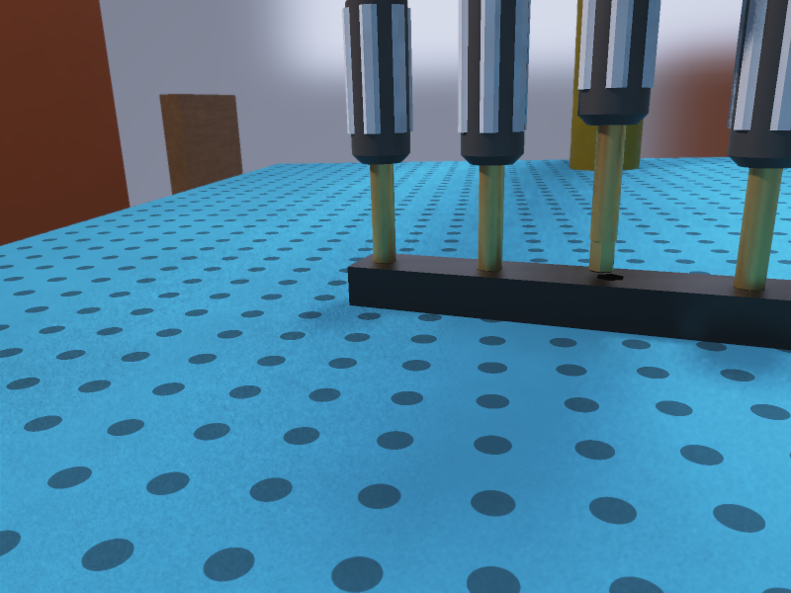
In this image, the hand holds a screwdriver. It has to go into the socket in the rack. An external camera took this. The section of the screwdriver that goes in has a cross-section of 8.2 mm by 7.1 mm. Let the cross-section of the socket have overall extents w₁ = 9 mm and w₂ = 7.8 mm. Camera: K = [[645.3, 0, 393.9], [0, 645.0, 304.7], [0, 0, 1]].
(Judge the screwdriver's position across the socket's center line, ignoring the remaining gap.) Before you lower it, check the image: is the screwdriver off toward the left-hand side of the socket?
Yes
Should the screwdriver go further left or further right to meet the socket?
right
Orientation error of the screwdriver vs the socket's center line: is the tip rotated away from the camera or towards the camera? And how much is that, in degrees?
1° towards
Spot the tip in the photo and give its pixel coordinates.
(600, 270)
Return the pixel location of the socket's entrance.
(610, 277)
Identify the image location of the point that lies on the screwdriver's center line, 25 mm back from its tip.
(606, 190)
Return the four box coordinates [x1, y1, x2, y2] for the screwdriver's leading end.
[590, 268, 611, 273]
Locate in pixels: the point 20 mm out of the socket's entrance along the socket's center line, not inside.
(615, 213)
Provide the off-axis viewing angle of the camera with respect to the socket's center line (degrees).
75
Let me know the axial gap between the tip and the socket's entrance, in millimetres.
1.7
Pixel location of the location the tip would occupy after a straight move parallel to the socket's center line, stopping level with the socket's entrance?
(600, 275)
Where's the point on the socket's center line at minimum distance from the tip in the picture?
(610, 271)
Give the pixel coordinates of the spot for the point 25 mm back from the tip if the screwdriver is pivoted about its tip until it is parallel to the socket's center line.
(606, 190)
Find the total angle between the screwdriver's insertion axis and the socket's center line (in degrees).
1
